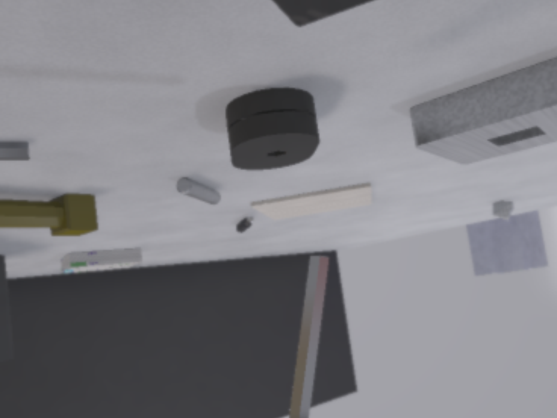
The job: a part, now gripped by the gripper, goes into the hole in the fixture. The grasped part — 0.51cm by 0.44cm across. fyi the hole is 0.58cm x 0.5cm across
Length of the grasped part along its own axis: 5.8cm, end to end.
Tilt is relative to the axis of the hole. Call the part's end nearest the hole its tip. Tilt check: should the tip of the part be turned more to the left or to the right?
left
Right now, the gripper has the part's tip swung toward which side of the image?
Right
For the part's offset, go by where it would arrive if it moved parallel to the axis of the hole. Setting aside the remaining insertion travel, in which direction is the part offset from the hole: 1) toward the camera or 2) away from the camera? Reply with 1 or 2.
1
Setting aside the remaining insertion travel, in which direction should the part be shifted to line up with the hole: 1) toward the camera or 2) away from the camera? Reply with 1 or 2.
2
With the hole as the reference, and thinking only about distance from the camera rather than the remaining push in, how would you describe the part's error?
Closer to the camera than the target
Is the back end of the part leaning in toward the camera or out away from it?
toward
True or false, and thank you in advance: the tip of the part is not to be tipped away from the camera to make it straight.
True
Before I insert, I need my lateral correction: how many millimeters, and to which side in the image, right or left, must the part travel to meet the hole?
7.3 mm, left
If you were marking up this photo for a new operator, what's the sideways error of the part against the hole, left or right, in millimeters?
Right, 7.3 mm
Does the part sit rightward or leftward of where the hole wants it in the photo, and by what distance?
Rightward, 7.3 mm
